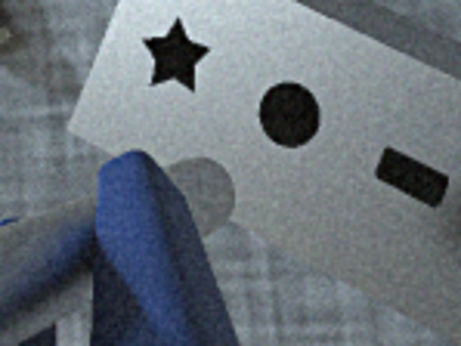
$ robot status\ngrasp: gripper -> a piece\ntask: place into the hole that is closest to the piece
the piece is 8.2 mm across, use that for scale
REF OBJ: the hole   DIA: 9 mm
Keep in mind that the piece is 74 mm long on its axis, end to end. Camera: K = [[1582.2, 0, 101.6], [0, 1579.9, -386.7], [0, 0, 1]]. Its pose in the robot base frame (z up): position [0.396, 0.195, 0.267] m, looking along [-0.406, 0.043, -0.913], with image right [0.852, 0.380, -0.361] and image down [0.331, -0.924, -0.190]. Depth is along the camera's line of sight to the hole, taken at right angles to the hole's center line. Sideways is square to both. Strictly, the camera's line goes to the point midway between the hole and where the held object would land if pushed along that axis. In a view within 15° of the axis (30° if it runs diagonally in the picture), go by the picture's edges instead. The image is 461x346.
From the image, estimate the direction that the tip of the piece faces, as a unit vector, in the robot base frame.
[-0.04, -0.05, -1.00]
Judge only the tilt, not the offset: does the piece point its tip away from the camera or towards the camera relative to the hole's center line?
Away
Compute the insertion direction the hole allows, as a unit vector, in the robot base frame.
[0.00, 0.00, -1.00]
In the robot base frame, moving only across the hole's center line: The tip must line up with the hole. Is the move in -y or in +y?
+y
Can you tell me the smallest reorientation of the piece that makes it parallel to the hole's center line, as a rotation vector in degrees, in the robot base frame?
[3, -2, 0]
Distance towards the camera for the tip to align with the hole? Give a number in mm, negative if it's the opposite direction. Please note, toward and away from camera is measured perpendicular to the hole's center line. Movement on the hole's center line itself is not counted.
-0.6
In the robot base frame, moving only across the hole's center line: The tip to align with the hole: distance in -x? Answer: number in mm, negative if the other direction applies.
3.7
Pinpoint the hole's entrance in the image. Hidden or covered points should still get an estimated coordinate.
[289, 114]
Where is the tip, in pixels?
[199, 194]
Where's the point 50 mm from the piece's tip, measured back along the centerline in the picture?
[50, 264]
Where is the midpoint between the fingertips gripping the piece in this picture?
[77, 215]
